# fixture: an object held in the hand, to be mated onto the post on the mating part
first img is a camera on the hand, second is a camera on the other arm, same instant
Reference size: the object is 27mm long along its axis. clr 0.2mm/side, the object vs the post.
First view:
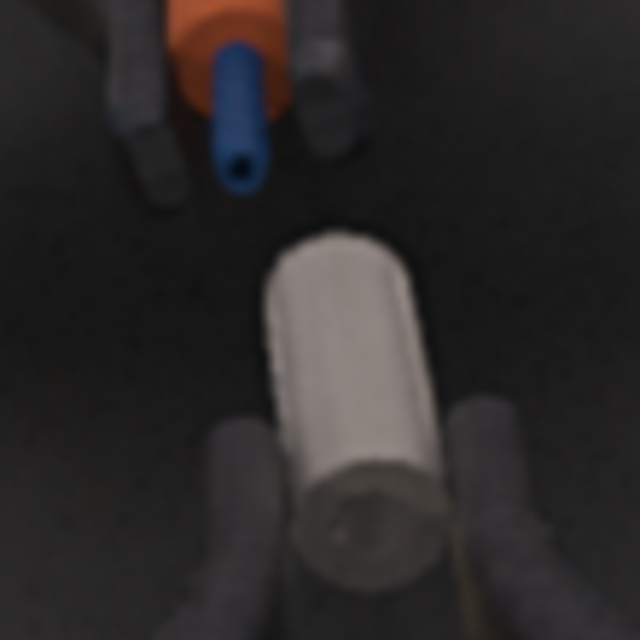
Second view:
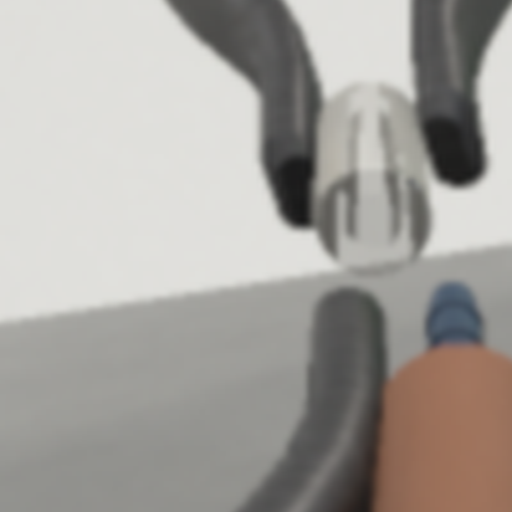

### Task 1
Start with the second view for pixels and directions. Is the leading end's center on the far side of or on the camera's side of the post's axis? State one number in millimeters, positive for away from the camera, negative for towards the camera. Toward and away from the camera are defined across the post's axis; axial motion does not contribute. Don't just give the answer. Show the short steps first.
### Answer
The second view: leading end at (373,221), post at (452,302)
The first view: leading end at (336,295), post at (242,171)
Let g be the gap along the axis, d the offset away from the second view's camera, and s the offset to the right in the second view
s ≈ -5.9 mm
In the second view it looks 7.0 mm out along the axis: 0.39 g - 0.92 d - 0.04 s = 7.0
In the first view it looks 8.8 mm out along the axis: 0.44 g + 0.85 d + 0.28 s = 8.8
Solving: g = 20.9 mm, d = 1.5 mm
So: 1.5
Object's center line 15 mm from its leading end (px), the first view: (356,416)
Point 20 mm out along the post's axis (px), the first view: (247,298)
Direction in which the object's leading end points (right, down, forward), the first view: [-0.09, -0.52, 0.85]
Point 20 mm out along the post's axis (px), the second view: (445,205)
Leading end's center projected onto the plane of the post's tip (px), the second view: (372,323)
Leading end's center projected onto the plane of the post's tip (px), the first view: (323,163)
